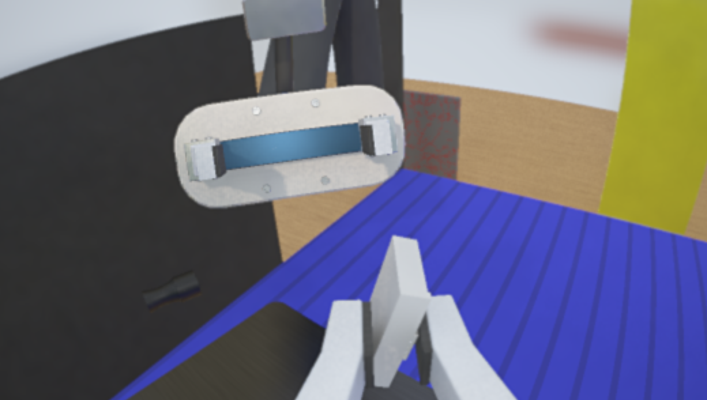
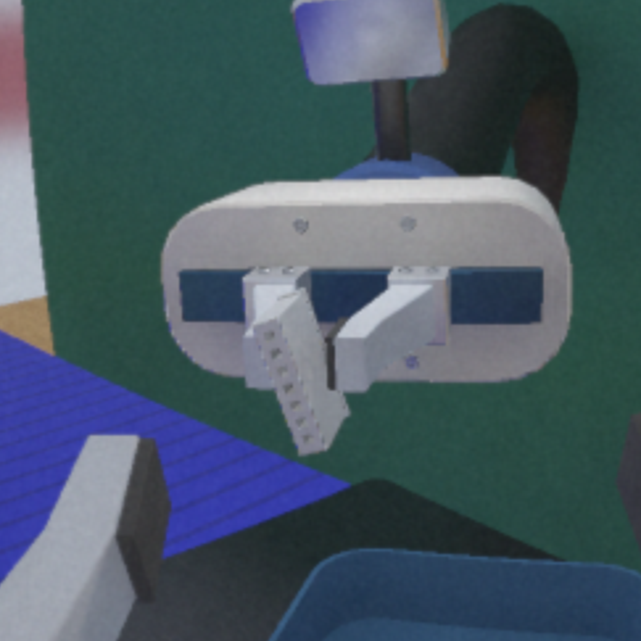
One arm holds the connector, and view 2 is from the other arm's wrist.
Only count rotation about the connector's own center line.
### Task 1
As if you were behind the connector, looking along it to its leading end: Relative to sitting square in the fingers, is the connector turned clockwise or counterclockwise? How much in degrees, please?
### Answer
clockwise, 17°

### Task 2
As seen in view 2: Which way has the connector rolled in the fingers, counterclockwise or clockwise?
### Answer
counterclockwise

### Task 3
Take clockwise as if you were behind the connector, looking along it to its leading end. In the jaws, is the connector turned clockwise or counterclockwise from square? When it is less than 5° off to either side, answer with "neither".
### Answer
clockwise

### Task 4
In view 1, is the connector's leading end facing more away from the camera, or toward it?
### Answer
away

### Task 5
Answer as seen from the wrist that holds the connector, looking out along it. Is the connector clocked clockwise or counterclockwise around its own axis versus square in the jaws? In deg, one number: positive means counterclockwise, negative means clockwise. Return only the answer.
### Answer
-17
